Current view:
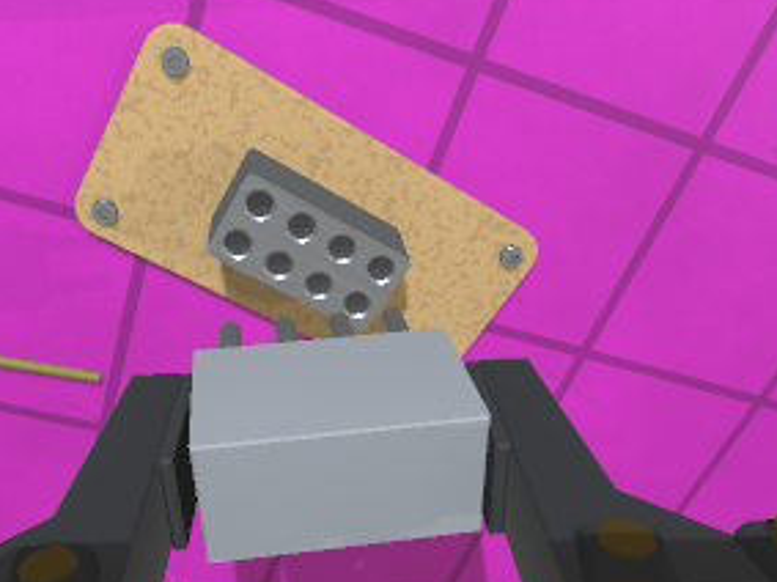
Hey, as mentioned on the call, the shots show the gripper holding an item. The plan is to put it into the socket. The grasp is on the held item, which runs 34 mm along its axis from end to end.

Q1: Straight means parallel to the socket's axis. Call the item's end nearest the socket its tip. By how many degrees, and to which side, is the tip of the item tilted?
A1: 3° to the left

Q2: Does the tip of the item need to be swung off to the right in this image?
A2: Yes.

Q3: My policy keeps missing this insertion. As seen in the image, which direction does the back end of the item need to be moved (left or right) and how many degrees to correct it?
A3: Left, 3 degrees

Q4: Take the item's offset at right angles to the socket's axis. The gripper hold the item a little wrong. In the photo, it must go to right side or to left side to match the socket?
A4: Right side

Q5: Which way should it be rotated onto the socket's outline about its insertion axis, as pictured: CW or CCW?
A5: CW

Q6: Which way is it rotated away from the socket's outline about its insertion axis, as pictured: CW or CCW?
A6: CCW

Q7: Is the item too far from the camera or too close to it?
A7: Too far from the camera, by 4.2 mm.

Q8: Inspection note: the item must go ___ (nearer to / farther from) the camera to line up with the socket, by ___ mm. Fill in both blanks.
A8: Nearer to, 4.2 mm
